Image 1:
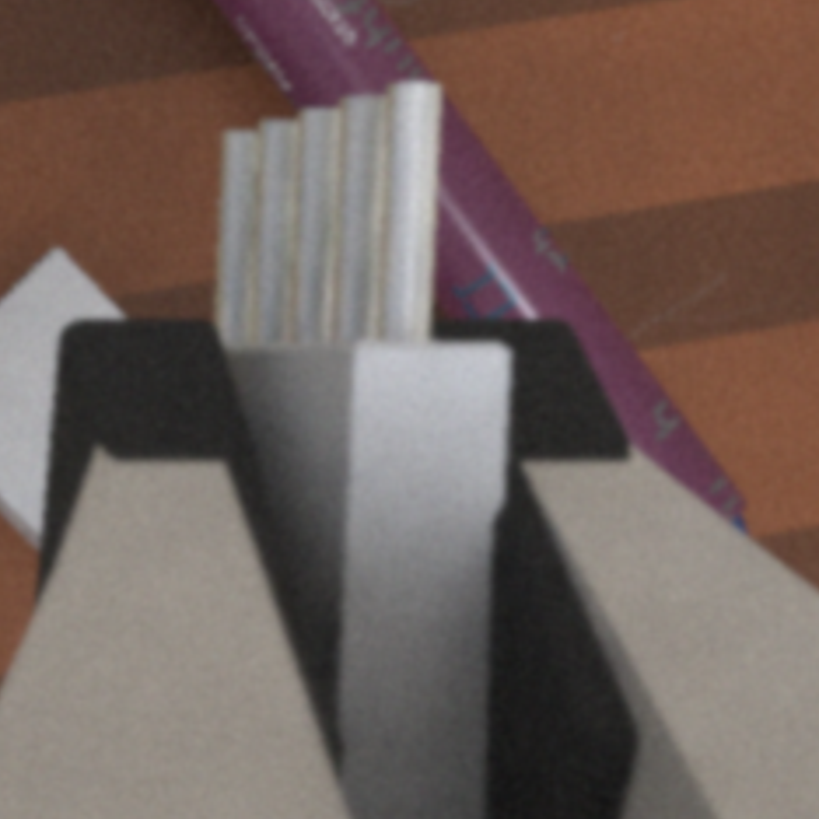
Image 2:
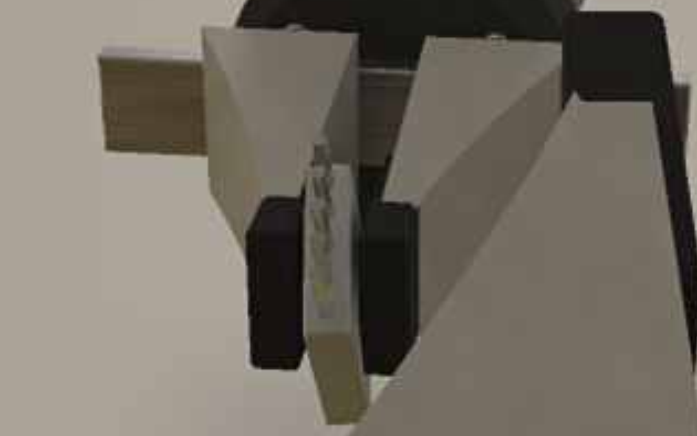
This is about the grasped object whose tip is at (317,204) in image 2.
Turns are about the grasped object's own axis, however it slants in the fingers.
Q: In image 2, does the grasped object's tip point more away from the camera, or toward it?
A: toward
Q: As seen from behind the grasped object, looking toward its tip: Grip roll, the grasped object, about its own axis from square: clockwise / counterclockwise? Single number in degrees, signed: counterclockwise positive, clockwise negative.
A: -7
